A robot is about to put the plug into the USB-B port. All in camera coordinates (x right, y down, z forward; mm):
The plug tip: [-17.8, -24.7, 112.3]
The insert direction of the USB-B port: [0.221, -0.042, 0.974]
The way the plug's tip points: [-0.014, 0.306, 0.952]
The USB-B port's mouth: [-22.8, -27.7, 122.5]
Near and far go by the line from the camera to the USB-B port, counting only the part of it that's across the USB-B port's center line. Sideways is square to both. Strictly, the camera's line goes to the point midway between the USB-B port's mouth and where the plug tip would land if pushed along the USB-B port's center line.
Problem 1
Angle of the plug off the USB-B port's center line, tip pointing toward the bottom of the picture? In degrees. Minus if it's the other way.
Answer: 24
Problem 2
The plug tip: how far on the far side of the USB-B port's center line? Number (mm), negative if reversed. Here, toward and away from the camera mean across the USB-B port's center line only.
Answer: -7.6
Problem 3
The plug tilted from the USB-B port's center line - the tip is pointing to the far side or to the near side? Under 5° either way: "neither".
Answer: neither
